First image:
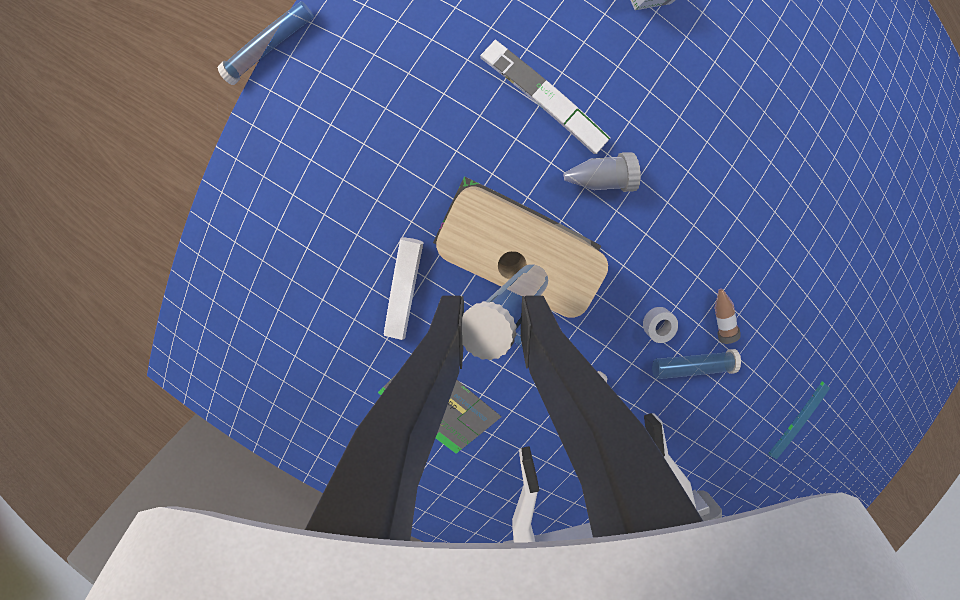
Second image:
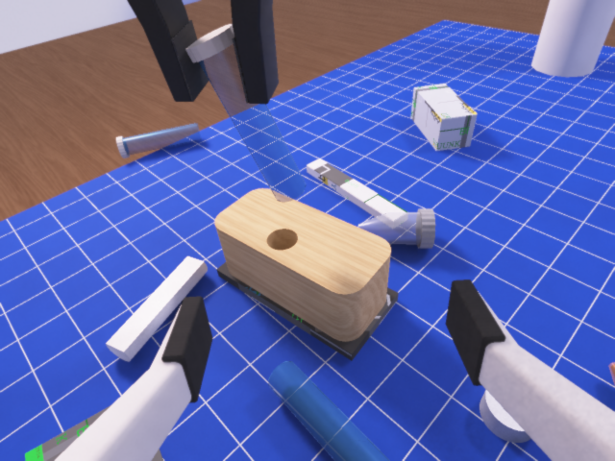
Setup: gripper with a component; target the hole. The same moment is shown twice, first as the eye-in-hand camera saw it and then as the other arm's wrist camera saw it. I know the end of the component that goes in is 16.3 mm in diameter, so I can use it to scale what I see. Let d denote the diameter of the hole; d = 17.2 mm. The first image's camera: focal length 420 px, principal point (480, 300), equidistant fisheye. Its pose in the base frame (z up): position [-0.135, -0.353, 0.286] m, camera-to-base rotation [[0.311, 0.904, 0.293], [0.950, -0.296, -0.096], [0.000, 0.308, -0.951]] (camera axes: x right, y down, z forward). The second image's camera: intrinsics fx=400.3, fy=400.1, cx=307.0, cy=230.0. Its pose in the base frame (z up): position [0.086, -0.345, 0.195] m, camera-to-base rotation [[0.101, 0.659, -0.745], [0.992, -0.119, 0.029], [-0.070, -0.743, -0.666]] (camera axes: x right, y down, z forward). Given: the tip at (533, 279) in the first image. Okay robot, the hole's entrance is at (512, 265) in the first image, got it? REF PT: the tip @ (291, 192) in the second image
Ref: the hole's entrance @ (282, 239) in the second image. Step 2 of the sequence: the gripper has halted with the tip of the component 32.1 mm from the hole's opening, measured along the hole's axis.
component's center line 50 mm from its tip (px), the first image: (506, 309)
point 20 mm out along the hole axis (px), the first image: (515, 274)
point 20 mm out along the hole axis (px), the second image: (277, 210)
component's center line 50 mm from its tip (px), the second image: (242, 99)
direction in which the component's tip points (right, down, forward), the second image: [0.39, 0.73, 0.56]
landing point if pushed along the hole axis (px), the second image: (297, 240)
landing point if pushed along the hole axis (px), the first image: (526, 265)
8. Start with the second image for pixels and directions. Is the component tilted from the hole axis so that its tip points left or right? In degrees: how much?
right, 18 degrees
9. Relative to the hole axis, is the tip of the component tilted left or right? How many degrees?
right, 18 degrees
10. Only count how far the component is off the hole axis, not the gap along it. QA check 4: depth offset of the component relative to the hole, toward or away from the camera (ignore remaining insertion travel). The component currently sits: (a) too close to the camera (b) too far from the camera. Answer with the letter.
a
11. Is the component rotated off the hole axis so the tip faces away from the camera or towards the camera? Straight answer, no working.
towards
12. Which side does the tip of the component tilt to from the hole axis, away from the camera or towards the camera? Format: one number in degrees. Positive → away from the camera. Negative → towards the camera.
-7
